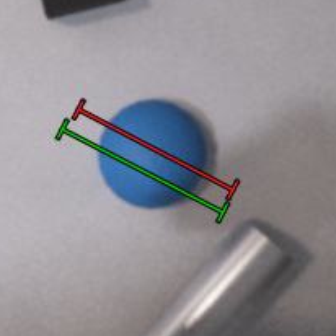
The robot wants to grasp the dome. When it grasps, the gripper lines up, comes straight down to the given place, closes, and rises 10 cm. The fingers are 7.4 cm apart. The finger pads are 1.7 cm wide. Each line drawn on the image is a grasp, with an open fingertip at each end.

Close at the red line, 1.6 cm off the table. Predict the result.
It slips out of the fingers as they lift.
